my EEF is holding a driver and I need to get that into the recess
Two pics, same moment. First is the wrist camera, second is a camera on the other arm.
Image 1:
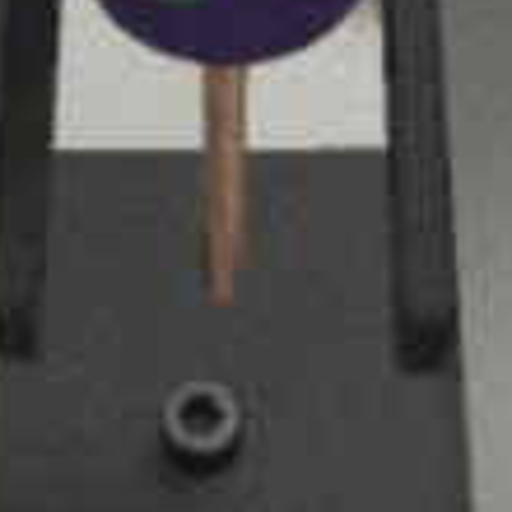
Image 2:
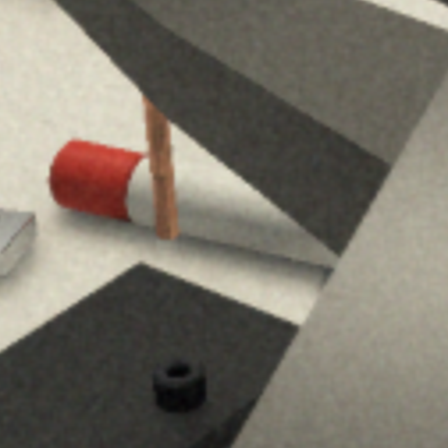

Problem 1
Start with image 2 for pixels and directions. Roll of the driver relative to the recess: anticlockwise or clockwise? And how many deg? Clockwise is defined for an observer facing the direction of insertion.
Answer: Can't tell exactly from this view: somewhere between 29.0° clockwise and 2.0° anticlockwise. A closer look or another angle would help.
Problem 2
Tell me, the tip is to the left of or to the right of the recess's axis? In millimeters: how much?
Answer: 0.3 mm right
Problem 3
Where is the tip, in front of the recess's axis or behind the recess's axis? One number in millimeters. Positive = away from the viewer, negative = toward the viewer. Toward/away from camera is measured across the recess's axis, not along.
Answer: 2.2
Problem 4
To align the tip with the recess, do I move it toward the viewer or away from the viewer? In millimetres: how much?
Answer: 2.2 mm toward
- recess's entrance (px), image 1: [201, 414]
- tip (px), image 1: [222, 284]
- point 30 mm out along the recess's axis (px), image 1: [199, 235]
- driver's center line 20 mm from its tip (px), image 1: [223, 144]
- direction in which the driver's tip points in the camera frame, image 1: [0.06, 0.64, 0.77]
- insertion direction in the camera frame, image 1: [0.06, 0.64, 0.77]
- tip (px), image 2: [167, 235]
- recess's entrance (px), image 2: [178, 370]
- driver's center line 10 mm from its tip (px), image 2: [161, 169]
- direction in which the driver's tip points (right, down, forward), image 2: [-0.02, 0.88, 0.48]
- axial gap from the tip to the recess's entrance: 20.1 mm
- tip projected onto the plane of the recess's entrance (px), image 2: [179, 360]
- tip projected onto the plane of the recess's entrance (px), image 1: [221, 399]
